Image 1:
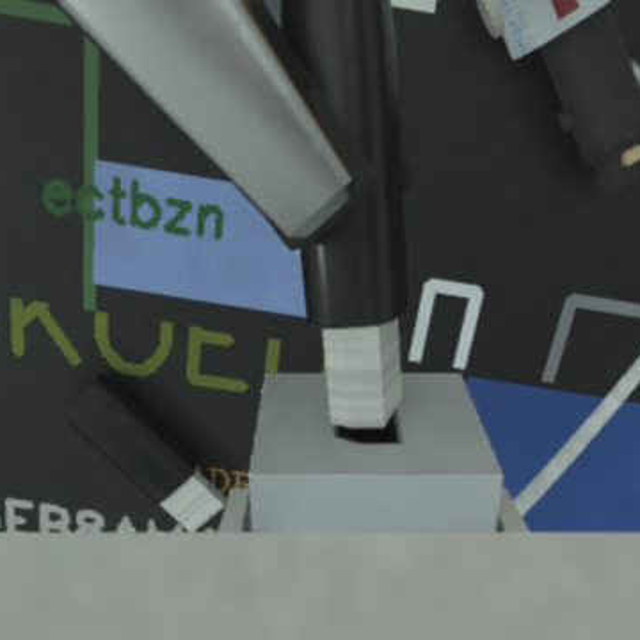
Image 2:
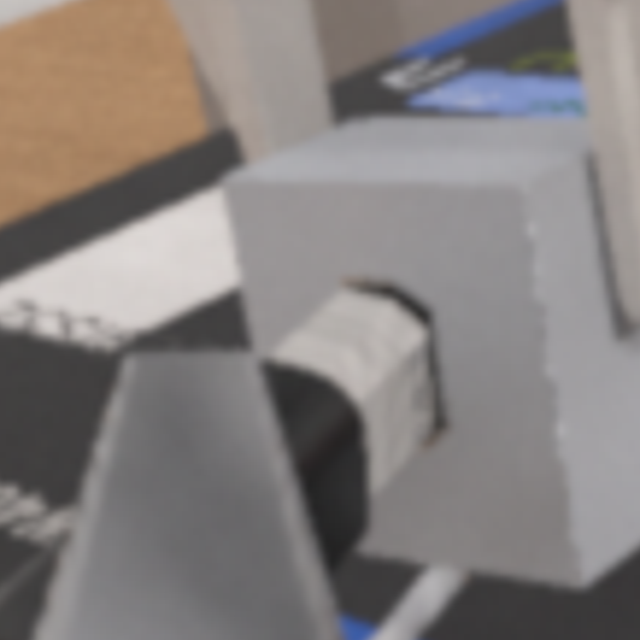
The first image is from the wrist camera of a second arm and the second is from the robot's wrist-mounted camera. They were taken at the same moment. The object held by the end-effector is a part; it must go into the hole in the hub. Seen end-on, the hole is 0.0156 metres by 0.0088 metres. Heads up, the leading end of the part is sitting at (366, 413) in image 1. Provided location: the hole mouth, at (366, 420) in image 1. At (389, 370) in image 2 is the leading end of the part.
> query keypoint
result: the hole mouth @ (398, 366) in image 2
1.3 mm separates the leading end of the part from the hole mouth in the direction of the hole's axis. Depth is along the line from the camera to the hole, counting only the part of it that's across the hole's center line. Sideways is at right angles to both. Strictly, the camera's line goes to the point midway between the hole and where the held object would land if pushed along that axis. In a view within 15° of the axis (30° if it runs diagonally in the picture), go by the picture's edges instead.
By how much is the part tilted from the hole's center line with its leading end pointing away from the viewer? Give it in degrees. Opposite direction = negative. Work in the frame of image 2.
1

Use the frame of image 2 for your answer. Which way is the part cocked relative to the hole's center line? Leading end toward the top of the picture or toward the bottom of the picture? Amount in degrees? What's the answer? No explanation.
up, 10°

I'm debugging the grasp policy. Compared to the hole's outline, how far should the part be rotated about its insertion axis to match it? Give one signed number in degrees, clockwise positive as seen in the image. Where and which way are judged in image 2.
-14°
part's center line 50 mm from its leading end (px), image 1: (339, 35)
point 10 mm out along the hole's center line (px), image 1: (368, 358)
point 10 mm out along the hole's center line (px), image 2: (330, 405)
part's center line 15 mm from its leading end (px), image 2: (304, 455)
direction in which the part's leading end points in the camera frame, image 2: [0.52, -0.52, 0.68]
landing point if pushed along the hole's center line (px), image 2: (398, 365)
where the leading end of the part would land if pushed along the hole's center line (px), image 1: (366, 420)

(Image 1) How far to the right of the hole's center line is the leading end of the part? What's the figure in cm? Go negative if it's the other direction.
0.0

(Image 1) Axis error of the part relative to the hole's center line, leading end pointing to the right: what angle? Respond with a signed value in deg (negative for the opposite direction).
6

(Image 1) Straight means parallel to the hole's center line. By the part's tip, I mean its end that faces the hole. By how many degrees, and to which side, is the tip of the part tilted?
6° to the right
